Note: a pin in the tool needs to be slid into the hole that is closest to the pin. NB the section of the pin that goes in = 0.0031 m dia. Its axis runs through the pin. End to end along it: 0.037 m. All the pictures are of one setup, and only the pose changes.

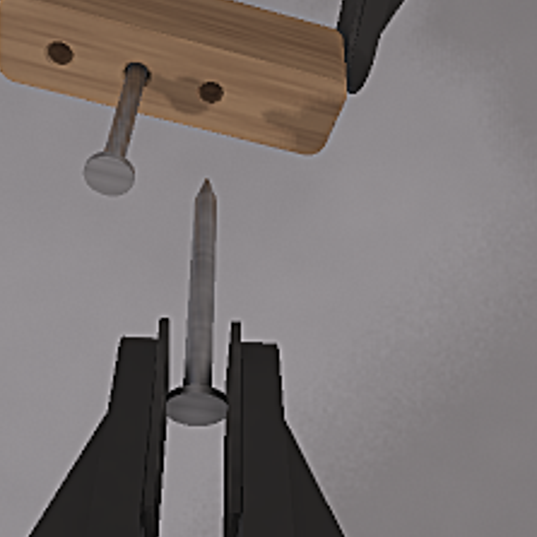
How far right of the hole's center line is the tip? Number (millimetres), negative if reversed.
1.1
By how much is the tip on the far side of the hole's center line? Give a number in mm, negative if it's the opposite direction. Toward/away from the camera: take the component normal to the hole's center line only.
0.1
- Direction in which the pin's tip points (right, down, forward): [0.02, -0.76, 0.66]

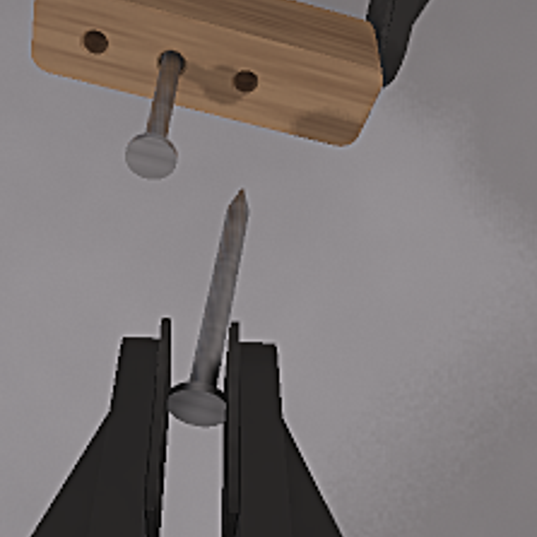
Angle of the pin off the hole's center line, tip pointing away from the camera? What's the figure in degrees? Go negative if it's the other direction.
0
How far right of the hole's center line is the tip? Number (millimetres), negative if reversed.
0.6
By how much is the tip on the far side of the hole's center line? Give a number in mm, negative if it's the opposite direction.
4.0
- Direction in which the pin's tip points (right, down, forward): [0.15, -0.72, 0.68]

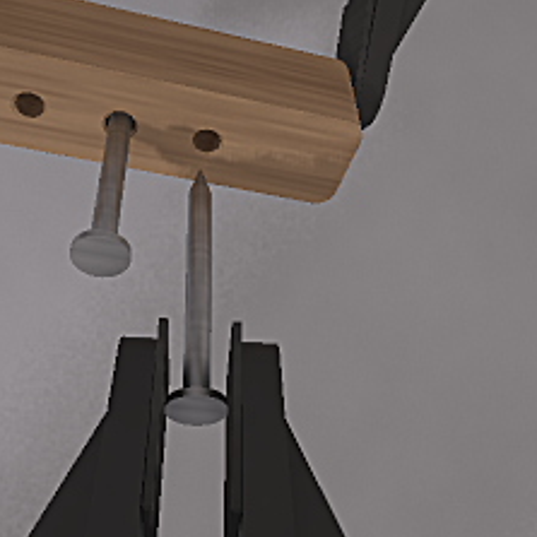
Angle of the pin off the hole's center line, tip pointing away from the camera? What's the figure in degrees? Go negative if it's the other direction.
-3
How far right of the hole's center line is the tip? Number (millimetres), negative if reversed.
-0.8
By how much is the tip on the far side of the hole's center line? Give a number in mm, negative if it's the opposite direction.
2.7
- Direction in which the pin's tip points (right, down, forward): [0.00, -0.79, 0.62]

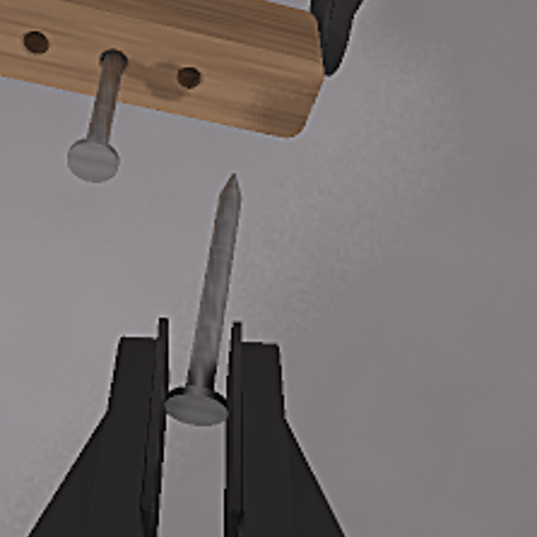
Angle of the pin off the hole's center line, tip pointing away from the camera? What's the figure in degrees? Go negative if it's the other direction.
-3
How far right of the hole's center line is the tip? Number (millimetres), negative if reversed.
7.3
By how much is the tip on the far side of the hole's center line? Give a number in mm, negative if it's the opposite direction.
0.1
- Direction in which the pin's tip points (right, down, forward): [0.12, -0.78, 0.62]

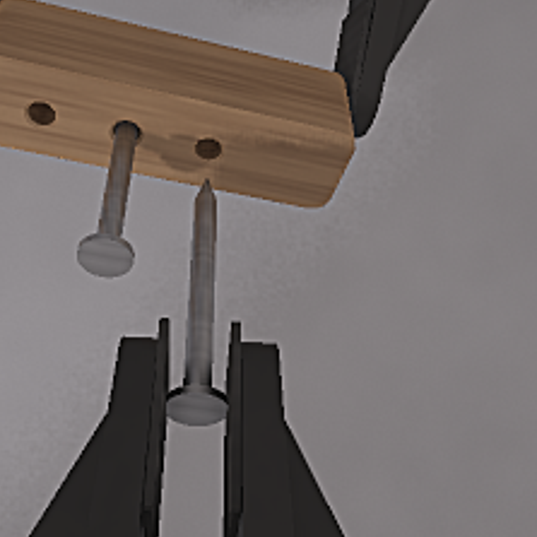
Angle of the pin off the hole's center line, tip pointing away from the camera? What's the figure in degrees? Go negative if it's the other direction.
0
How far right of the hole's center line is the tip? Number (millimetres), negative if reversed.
0.0
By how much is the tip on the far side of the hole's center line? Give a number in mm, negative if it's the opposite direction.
0.0
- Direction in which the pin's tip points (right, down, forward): [0.02, -0.76, 0.66]

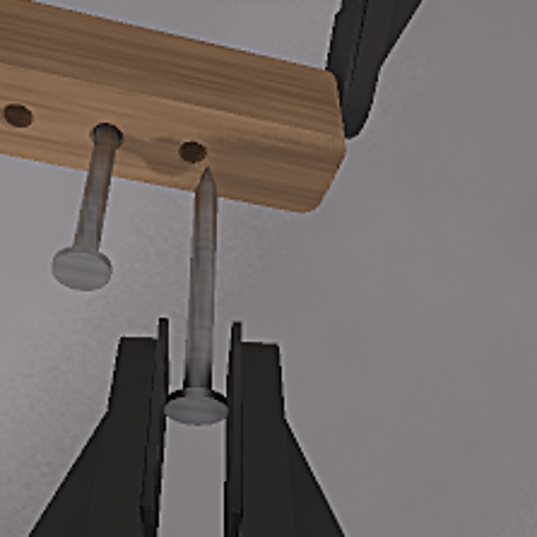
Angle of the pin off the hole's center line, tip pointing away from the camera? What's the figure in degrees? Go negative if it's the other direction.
-3
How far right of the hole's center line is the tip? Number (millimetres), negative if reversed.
2.2
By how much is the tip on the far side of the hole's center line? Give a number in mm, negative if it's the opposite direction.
0.0
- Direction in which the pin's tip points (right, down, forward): [0.02, -0.80, 0.60]

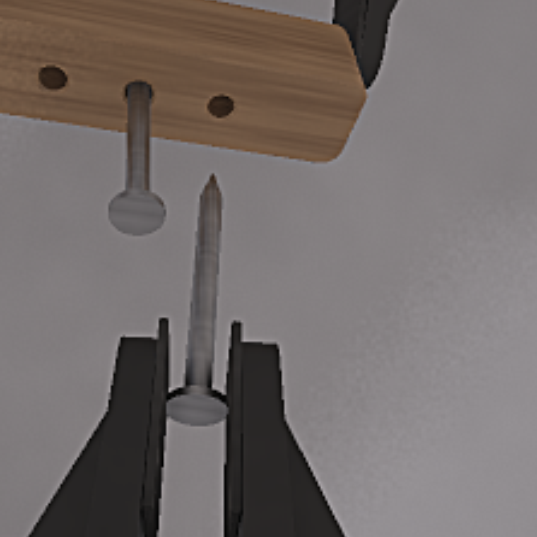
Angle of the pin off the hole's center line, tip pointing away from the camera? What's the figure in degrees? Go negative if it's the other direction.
0
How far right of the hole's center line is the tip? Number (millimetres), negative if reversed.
-2.1
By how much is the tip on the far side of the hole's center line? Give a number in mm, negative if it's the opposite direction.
3.0
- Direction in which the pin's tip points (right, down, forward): [0.04, -0.77, 0.63]

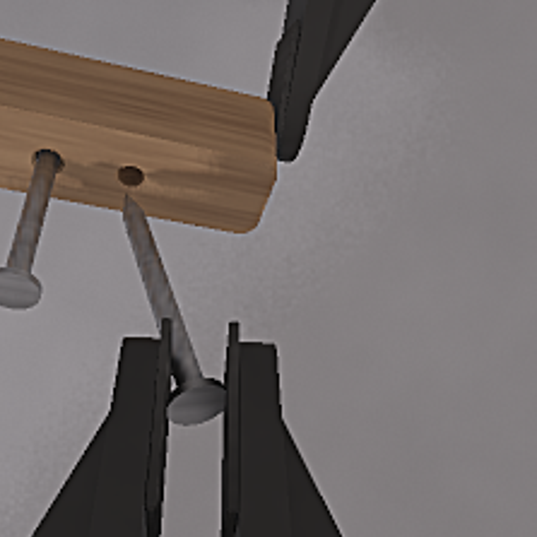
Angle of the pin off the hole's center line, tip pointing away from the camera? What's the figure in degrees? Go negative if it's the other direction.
7
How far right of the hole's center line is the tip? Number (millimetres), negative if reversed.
-0.2
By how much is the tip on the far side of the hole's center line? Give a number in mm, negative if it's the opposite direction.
-1.3
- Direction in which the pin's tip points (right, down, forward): [-0.29, -0.69, 0.67]
